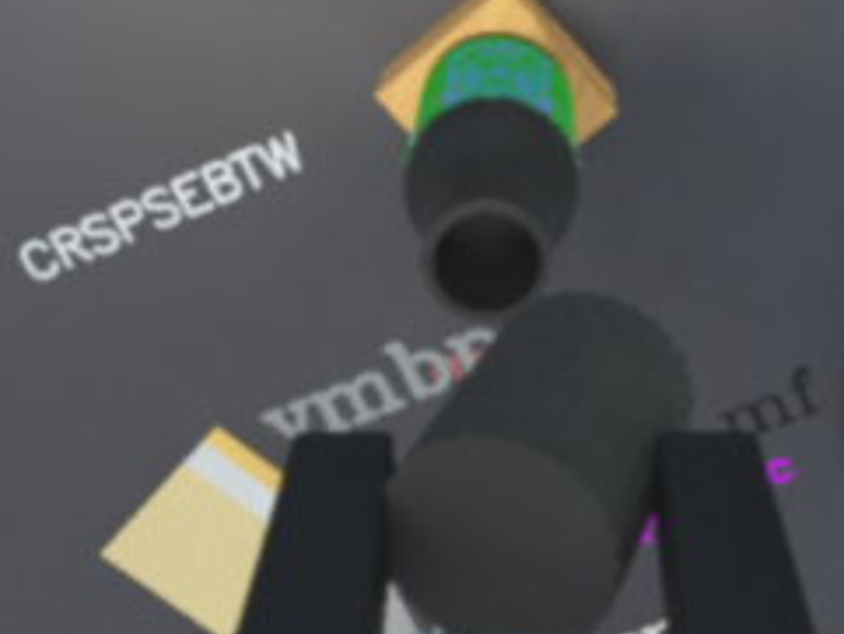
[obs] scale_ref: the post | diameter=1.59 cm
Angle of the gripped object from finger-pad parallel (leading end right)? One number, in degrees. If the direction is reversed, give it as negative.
+17
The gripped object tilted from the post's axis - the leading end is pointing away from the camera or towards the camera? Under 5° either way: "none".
none
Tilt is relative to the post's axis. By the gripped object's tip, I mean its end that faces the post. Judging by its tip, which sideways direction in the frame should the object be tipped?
Left
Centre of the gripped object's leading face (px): (589, 388)
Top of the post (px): (486, 262)
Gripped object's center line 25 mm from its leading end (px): (513, 519)
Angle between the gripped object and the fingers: 19°
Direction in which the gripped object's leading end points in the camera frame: [0.30, -0.34, 0.89]
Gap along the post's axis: 32.7 mm
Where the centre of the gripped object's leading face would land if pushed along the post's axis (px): (578, 261)
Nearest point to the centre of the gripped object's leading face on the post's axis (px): (479, 389)
